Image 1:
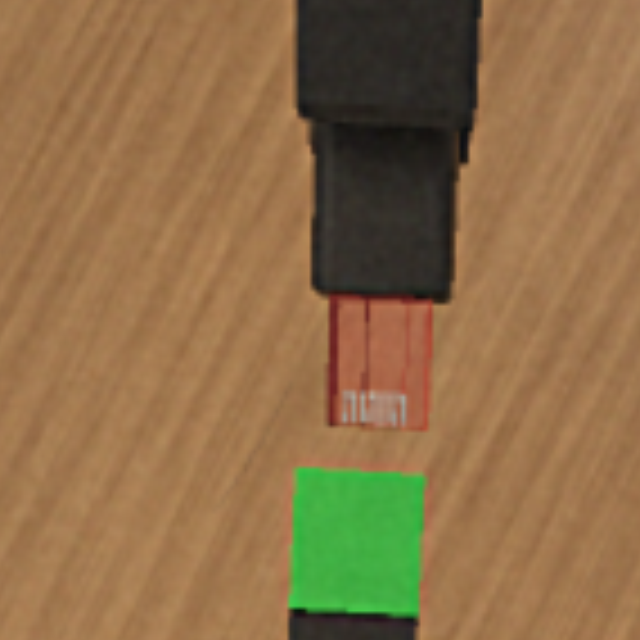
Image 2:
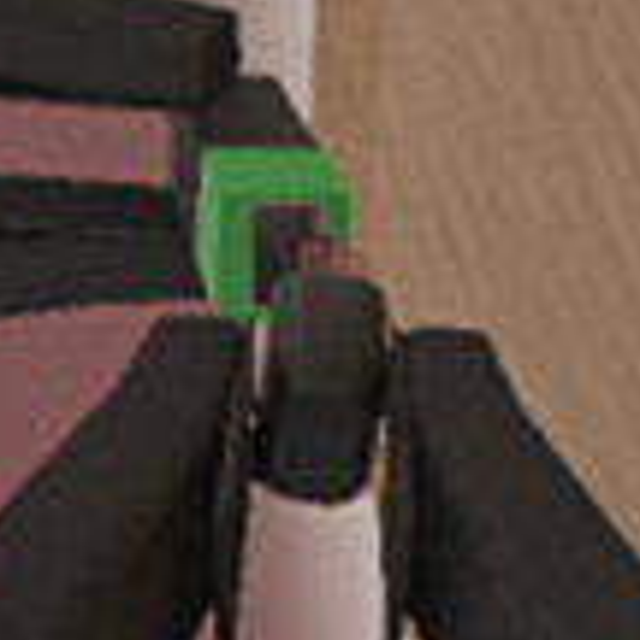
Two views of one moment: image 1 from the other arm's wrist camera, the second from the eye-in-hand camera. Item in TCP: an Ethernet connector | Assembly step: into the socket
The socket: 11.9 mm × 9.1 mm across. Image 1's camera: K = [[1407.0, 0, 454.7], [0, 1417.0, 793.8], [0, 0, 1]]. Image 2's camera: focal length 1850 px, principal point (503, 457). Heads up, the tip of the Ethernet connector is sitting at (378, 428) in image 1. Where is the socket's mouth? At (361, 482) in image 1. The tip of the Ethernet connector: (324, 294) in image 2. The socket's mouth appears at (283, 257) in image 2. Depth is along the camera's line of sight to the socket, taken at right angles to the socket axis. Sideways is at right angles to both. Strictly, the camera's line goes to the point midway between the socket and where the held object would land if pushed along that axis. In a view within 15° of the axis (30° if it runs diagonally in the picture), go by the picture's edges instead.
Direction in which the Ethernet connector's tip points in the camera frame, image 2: [-0.07, -0.43, 0.90]
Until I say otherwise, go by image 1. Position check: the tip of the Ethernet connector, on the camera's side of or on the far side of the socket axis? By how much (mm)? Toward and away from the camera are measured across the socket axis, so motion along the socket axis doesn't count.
Far side, 3 mm
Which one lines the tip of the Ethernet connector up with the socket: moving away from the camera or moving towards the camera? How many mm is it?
Towards, 3 mm
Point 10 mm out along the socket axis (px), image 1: (365, 397)
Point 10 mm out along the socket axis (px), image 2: (298, 290)
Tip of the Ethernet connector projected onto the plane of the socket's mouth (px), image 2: (313, 270)
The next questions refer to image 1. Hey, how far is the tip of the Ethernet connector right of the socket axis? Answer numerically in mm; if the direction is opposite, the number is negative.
2
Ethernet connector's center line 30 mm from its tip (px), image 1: (387, 161)
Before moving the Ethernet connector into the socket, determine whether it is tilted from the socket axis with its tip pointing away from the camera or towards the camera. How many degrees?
Away, 11.1 deg
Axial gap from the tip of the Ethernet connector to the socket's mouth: 7 mm
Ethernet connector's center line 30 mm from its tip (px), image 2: (319, 407)
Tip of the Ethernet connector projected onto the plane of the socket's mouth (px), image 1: (375, 487)
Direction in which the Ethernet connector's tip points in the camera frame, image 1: [-0.05, 0.97, 0.23]
